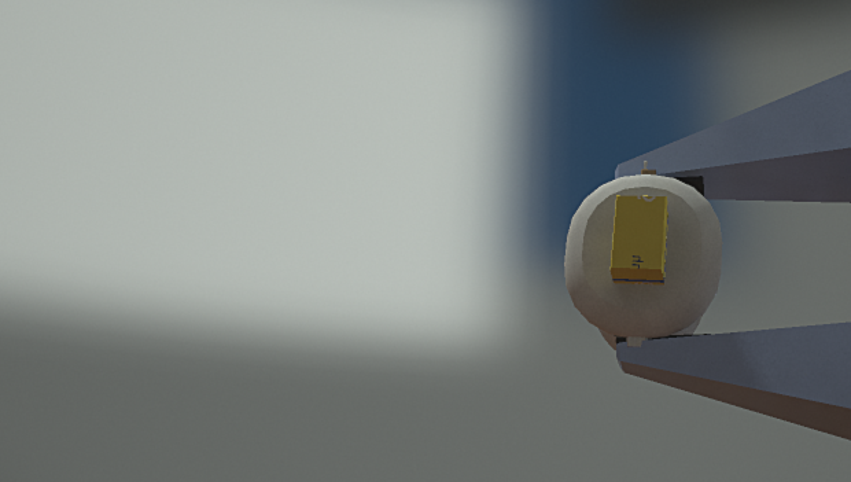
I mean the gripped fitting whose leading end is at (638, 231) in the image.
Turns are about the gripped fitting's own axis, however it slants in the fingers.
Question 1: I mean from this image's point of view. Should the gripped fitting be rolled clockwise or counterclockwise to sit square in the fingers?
Counterclockwise
